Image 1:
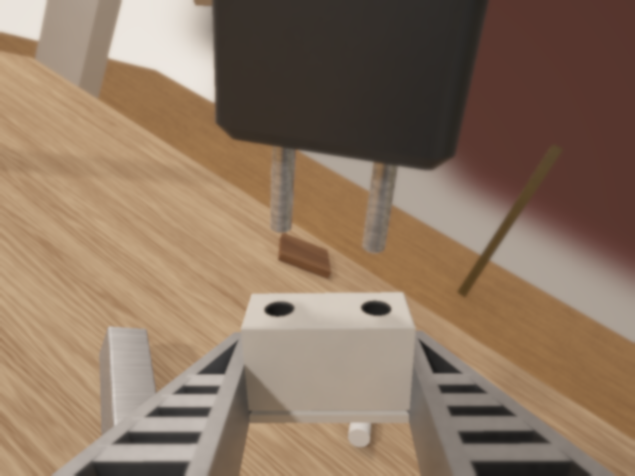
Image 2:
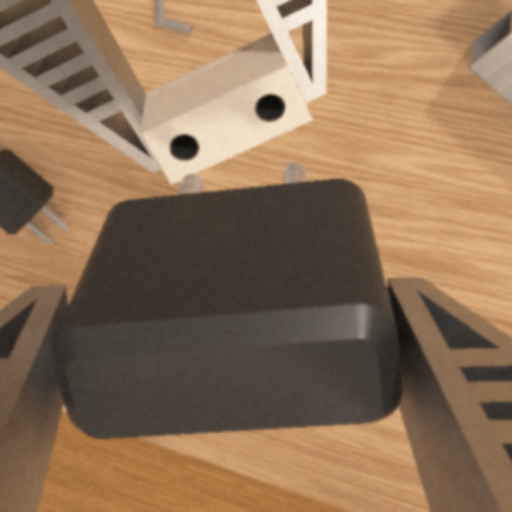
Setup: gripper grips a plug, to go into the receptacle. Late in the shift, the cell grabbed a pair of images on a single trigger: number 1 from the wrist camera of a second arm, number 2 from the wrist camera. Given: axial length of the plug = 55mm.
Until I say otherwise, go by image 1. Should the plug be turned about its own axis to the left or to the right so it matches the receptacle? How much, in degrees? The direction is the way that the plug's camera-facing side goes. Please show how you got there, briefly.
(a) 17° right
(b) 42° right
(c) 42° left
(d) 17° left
Across its tip, its midline runs from [271, 227] to [383, 251]
Matched to the receptacle, that would run from [266, 234] to [384, 243]
So it's rolled about 17° to the left
Final answer: a
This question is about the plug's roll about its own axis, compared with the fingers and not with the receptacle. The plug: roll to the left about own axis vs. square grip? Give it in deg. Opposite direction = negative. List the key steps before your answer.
Across its tip, its midline runs from [271, 227] to [383, 251]
Square in the fingers, that would run from [274, 225] to [381, 255]
So it's rolled about 7° to the right
Final answer: -7
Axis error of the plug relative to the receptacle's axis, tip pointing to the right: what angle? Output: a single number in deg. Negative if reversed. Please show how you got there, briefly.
Tip at [325, 239]
30 mm back along its center line: [340, 77]
If it were straight, that would be at [323, 76]
The difference has a component of 16.7 px to the right
At about 5.95 px/mm, that's 16.7 / 5.95 = 2.8 mm
Its tail end leans asin(2.8 / 30) = 5° that way, so its tip points to the left
Final answer: -5
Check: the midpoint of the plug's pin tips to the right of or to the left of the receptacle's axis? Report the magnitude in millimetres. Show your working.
Tip at [325, 239], receptacle at [327, 308]
Gap along the axis ≈ 12.6 mm
Pushed straight in, it lands at [326, 295]
Its miss has a component of 1.1 px to the left
Scale that way ≈ 4.96 px/mm
Offset = 1.1 / 4.96 = 0.2 mm
Final answer: 0.2 mm left
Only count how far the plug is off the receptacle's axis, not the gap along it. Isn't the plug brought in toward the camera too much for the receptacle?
No
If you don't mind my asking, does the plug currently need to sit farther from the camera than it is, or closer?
closer
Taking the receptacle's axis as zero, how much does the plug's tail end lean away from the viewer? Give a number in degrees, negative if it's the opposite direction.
-4
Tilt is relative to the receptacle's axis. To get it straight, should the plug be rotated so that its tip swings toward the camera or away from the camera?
Toward the camera
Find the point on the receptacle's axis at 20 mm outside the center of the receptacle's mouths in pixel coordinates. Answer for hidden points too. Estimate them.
[326, 211]
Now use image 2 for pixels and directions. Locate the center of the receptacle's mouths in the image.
[226, 128]
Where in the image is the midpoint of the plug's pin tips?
[243, 177]
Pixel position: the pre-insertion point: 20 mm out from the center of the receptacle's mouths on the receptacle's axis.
[232, 175]
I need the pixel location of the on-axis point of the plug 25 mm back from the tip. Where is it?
[236, 251]
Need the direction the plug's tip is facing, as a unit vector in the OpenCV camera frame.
[0.08, -0.38, 0.92]
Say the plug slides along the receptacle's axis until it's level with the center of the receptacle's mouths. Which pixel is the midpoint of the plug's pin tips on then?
[238, 147]
